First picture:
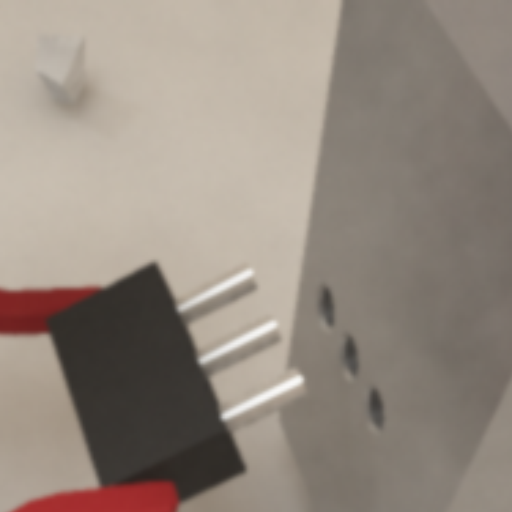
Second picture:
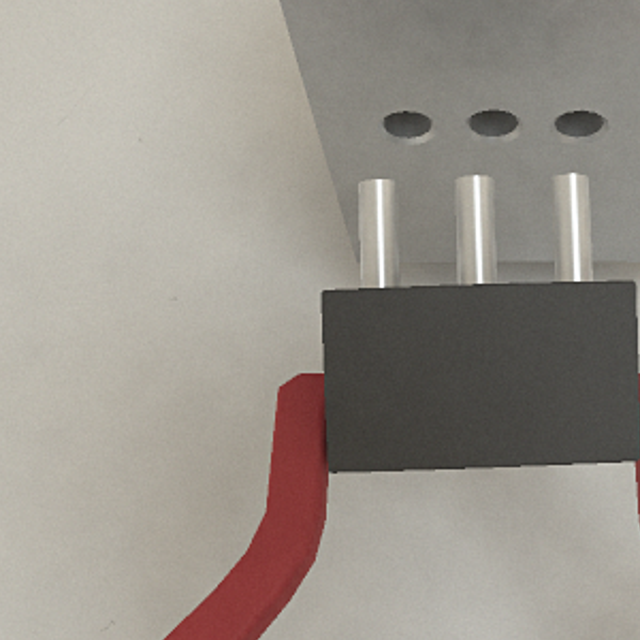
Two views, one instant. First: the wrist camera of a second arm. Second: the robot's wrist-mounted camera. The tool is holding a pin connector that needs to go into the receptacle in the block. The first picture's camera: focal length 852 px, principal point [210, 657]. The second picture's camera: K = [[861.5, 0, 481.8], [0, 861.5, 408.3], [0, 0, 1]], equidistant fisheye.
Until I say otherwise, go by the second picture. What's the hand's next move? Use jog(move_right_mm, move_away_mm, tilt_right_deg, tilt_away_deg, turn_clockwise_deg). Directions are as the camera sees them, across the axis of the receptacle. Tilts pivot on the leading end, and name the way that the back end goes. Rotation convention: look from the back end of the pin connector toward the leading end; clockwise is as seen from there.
jog(2.6, 7.4, -1, -21, -2)

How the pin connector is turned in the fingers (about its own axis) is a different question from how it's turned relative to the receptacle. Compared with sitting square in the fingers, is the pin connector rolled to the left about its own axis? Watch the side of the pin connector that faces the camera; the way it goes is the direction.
No

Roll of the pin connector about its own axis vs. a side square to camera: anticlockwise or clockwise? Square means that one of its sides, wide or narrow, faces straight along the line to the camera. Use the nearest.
Clockwise
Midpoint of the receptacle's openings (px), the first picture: [348, 357]
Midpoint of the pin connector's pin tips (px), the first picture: [276, 327]
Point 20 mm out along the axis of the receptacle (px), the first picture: [238, 379]
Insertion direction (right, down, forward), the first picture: [0.96, -0.24, 0.15]
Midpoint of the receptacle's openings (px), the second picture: [493, 127]
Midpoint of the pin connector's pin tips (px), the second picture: [474, 179]
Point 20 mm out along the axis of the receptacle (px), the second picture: [495, 254]
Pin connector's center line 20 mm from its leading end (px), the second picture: [479, 339]
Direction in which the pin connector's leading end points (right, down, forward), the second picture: [-0.03, -1.00, -0.08]
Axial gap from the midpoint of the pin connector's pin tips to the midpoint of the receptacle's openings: 13.1 mm
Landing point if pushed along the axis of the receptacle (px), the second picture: [473, 96]
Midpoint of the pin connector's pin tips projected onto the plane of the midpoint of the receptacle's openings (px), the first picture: [350, 312]
